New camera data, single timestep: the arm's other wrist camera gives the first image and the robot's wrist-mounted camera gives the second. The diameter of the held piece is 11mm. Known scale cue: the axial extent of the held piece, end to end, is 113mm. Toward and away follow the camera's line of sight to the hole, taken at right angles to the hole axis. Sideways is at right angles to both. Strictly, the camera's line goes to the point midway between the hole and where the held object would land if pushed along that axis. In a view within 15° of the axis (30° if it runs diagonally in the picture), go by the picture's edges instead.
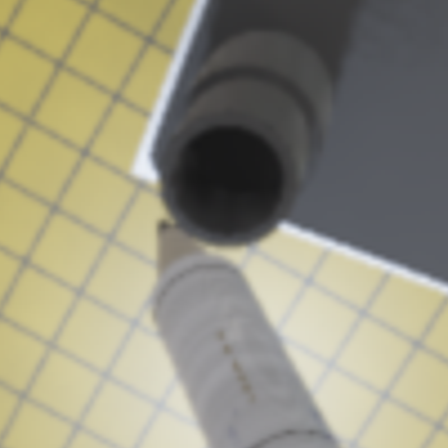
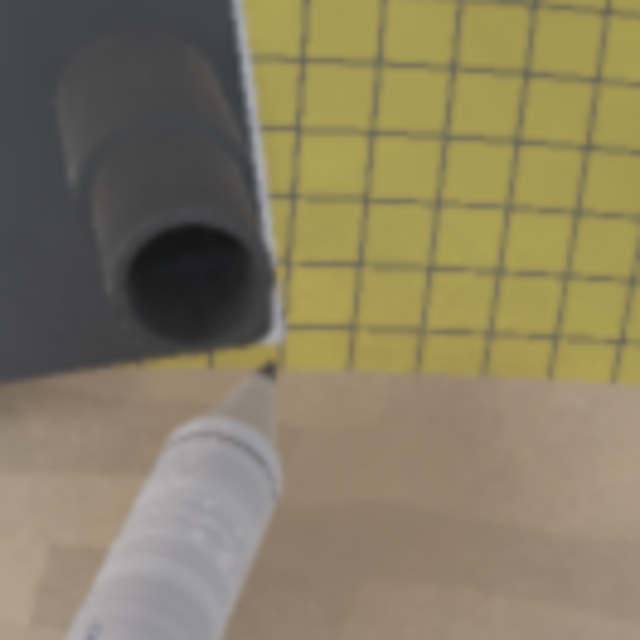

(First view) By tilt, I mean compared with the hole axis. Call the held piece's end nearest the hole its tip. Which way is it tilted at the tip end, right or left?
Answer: left

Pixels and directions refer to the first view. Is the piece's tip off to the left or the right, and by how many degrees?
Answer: The left, 18°

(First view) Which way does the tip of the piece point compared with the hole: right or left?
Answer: Left

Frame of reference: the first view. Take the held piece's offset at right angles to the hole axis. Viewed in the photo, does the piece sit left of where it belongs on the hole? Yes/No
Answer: Yes

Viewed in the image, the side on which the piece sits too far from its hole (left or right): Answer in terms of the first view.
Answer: Left

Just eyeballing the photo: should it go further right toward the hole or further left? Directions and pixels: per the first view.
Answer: It should go further right.

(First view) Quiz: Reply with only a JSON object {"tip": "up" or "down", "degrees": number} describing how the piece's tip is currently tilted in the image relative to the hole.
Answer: {"tip": "up", "degrees": 10}

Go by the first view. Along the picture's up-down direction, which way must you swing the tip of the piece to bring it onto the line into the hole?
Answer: Downward

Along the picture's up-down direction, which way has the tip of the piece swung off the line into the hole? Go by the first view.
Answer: Upward
